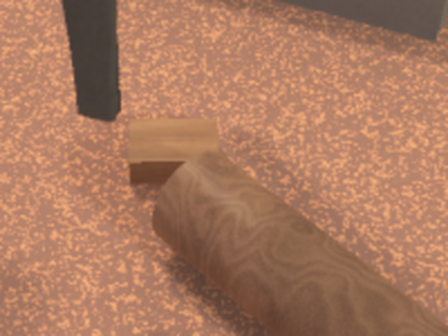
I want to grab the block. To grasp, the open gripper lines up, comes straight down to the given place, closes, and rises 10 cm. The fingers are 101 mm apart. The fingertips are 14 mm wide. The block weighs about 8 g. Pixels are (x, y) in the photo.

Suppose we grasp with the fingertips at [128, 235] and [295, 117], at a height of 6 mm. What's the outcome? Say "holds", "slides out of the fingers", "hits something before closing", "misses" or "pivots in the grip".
slides out of the fingers
